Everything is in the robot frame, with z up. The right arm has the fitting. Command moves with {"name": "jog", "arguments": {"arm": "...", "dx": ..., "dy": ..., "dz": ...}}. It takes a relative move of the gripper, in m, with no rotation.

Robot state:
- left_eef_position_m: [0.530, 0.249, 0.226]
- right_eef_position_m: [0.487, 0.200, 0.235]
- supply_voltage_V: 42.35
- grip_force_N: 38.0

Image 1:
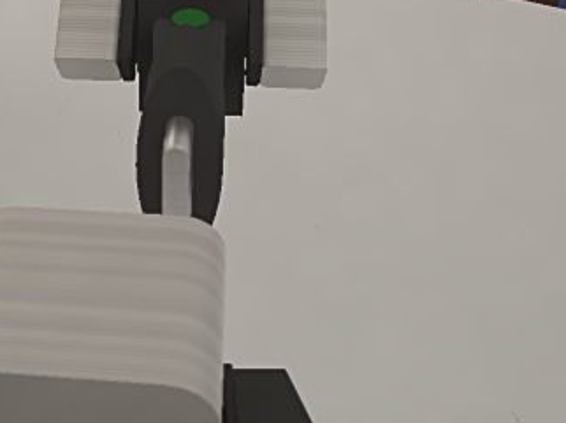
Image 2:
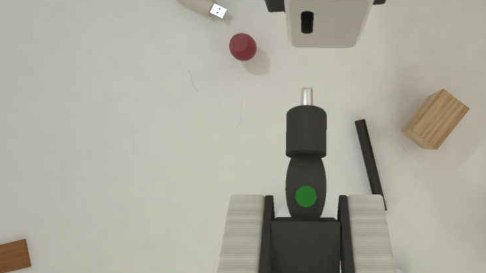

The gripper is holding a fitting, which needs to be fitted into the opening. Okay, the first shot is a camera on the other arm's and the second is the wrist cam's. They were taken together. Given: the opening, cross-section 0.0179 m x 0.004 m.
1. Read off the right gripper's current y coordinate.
0.200 m
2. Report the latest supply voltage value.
42.35 V
